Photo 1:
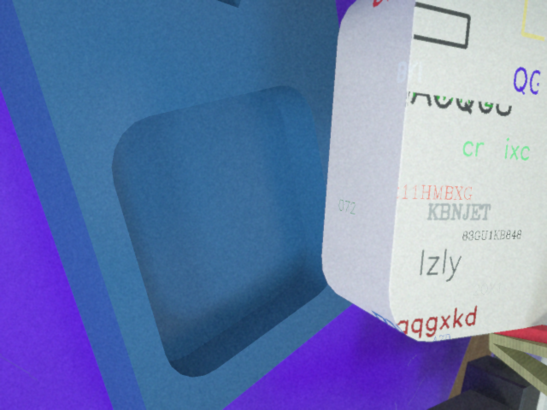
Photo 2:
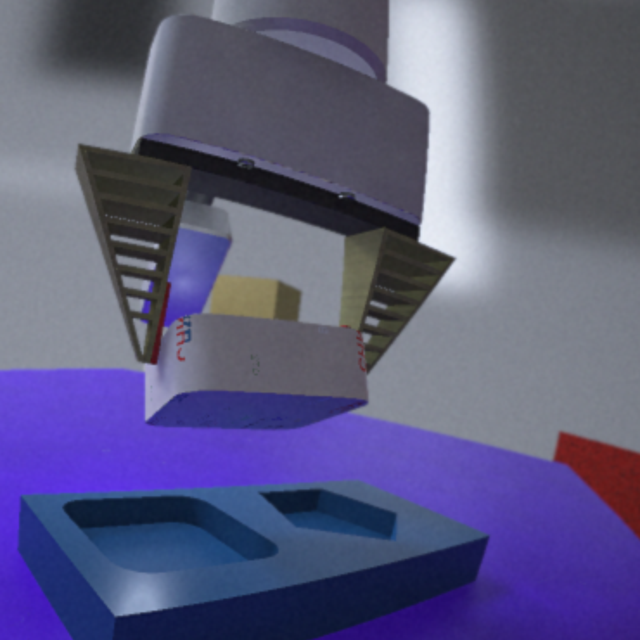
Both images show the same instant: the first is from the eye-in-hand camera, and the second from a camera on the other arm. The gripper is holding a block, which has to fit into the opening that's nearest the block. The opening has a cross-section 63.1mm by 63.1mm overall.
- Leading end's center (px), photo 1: (450, 157)
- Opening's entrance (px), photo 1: (249, 222)
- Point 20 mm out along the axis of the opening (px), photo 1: (306, 230)
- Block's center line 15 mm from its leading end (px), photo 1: (512, 160)
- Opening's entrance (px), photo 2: (167, 527)
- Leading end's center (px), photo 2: (249, 414)
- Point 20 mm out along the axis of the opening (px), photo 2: (175, 472)
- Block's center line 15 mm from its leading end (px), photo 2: (247, 367)
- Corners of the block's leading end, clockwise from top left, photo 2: (140, 426), (182, 389), (381, 400), (292, 430)
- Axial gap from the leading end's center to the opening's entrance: 45.0 mm
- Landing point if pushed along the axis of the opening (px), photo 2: (227, 547)
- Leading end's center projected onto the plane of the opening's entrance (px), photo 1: (294, 158)
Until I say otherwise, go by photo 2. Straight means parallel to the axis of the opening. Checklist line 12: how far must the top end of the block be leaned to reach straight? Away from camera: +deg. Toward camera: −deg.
-19°
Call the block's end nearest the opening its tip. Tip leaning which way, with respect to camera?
Toward the camera.
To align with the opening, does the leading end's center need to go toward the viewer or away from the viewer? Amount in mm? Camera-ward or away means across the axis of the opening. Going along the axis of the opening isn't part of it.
10.3 mm away
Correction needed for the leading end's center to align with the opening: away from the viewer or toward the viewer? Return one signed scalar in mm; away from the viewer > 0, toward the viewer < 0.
10.3
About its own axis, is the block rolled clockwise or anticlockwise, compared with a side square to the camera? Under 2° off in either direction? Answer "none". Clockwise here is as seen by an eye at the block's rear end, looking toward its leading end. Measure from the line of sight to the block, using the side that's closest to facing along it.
Anticlockwise
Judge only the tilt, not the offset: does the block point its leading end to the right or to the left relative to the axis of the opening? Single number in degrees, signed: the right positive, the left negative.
9
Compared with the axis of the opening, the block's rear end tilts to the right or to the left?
Left
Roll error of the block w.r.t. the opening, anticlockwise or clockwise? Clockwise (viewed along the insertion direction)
Clockwise
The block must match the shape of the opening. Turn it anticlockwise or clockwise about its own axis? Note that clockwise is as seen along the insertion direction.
Anticlockwise
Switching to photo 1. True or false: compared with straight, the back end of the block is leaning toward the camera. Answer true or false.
true
